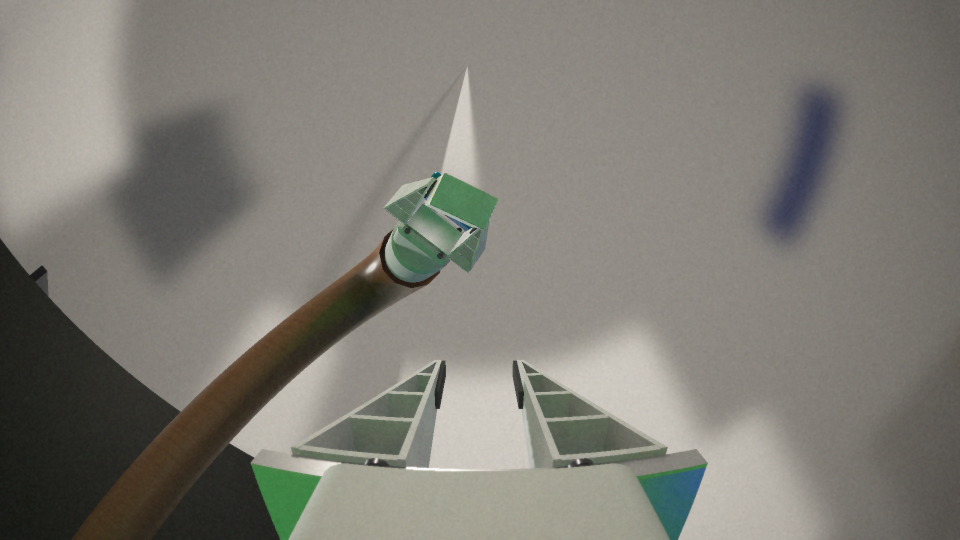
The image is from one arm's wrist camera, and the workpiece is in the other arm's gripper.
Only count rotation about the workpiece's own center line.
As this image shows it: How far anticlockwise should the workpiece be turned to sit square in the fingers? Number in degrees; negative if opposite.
-13
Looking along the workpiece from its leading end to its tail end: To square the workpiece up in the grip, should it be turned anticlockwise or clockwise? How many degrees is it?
clockwise, 13 deg
